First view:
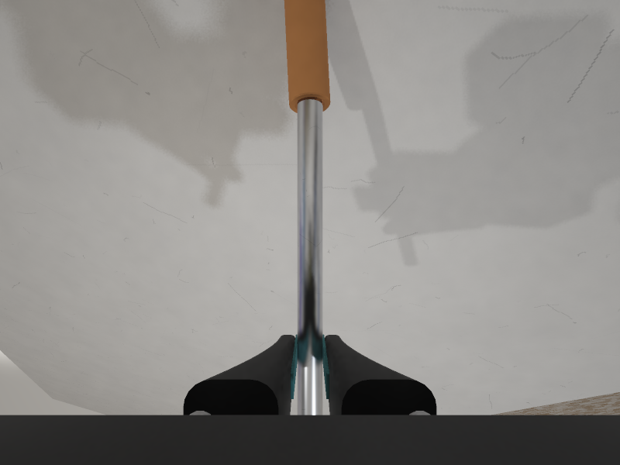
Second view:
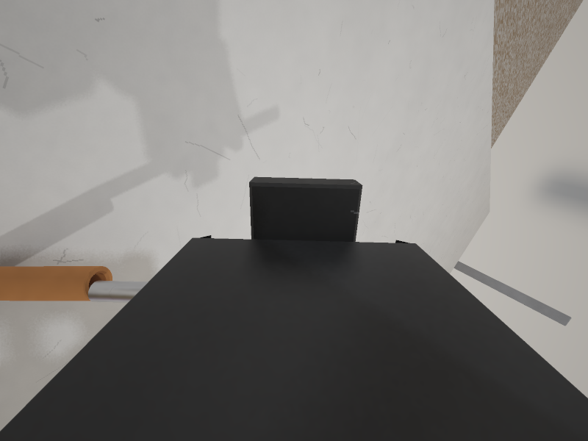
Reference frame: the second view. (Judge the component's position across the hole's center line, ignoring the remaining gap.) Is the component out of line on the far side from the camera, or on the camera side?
On the camera side, 4.7 mm.

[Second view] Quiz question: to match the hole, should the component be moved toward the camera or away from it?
Away from it

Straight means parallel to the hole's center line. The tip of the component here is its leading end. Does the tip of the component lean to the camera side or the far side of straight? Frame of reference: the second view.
It leans to the camera side, by 3.0°.

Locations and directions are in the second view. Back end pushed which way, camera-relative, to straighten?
Toward the camera.

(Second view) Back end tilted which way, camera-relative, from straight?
Away from the camera.

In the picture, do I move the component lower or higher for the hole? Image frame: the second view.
Move it higher in the picture.

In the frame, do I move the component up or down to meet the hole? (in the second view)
up
